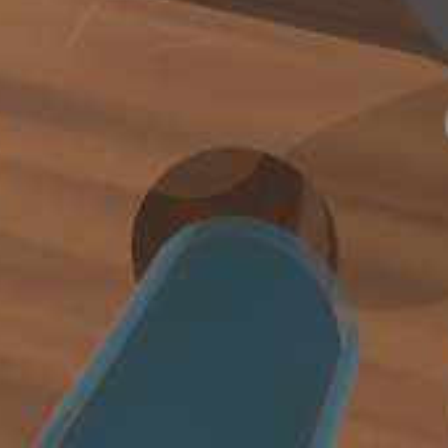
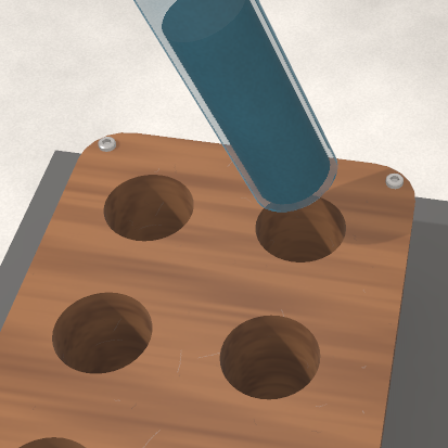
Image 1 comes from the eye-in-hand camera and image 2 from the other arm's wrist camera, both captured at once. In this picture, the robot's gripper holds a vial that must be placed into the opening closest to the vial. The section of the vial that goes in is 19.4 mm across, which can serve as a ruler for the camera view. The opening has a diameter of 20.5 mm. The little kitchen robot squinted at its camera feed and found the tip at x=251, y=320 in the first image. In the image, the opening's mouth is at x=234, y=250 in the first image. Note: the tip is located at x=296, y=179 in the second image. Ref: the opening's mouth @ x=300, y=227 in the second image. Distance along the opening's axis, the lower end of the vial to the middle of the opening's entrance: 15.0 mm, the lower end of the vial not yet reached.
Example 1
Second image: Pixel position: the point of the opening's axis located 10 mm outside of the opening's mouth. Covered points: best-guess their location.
x=300, y=197

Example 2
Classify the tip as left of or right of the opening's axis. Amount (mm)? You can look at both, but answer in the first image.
Left, 1 mm

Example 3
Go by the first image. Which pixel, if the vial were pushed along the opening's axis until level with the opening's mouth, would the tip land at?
x=226, y=246

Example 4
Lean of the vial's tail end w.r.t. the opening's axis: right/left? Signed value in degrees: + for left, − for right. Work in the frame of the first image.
19

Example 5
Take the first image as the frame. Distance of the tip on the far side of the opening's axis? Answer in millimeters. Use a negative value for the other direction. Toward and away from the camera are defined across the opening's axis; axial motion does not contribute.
-1

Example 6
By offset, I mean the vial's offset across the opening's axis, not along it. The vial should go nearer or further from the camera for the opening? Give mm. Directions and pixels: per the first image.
Further, 1 mm.

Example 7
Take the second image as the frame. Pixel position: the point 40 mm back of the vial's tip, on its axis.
x=217, y=35

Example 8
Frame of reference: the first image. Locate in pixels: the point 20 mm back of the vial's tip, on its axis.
x=199, y=430

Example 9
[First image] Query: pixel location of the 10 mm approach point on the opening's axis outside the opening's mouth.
x=250, y=298

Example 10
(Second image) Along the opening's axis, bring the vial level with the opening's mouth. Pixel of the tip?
x=297, y=226

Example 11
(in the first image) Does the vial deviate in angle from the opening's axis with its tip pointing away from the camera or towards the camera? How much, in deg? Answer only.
Away, 8°

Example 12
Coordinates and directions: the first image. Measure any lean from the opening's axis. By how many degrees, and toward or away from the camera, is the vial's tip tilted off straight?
8 degrees, away from the camera.
